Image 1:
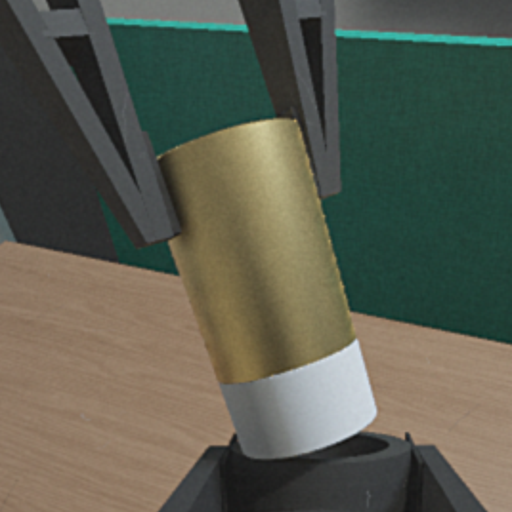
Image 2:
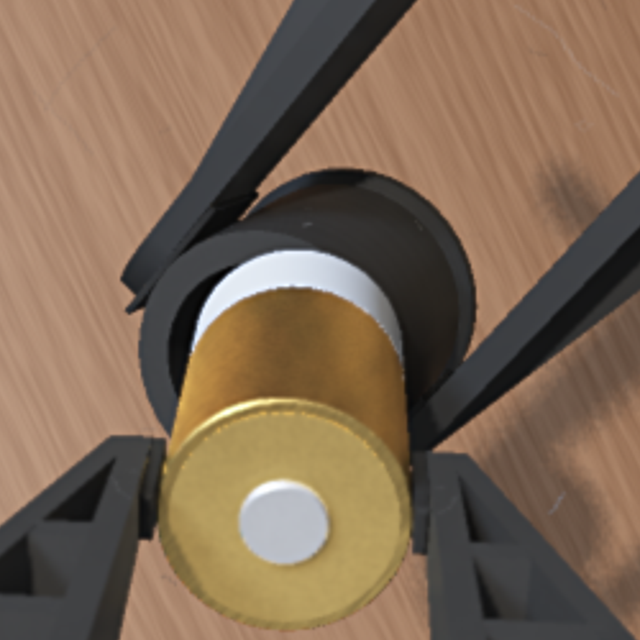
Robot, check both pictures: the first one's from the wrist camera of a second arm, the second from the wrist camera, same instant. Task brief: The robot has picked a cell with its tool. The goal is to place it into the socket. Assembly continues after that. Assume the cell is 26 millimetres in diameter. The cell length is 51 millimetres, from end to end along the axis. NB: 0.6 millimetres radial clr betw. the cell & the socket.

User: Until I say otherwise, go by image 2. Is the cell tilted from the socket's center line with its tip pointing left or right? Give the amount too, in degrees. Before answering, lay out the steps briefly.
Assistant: Tip at (298, 348)
50 mm back along its center line: (284, 520)
If it were straight, that would be at (137, 479)
The difference has a component of 138.4 px right
At about 9.27 px/mm, that's 138.4 / 9.27 = 14.9 mm
Its rear end leans asin(14.9 / 50) = 17° that way, so its tip points left
Final answer: 17 degrees left
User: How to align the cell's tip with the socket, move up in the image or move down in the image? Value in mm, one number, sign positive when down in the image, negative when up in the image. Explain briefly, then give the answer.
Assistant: Tip at (298, 348), socket at (264, 365)
Gap along the axis ≈ 3.9 mm
Pushed straight in, it lands at (308, 340)
Its miss has a component of 29.1 px up in the image
Scale that way ≈ 7.49 px/mm
Offset = 29.1 / 7.49 = 3.9 mm
Final answer: 3.9
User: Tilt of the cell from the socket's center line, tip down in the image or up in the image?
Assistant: Up
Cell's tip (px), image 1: (309, 430)
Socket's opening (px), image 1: (321, 443)
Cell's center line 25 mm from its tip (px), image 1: (268, 299)
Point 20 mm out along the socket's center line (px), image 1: (320, 342)
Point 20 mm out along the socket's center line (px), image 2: (207, 411)
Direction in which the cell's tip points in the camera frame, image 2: [0.00, -0.42, 0.91]
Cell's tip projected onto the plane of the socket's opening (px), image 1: (309, 450)
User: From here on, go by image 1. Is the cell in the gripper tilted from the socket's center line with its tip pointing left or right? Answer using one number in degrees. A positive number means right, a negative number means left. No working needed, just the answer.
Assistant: 16
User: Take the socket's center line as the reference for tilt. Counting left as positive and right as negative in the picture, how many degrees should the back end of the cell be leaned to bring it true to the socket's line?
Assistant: -16°
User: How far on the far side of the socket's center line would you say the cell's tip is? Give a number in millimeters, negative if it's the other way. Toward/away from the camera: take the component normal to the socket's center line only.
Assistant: -6.8
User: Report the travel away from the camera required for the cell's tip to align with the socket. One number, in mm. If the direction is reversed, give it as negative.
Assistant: 6.8
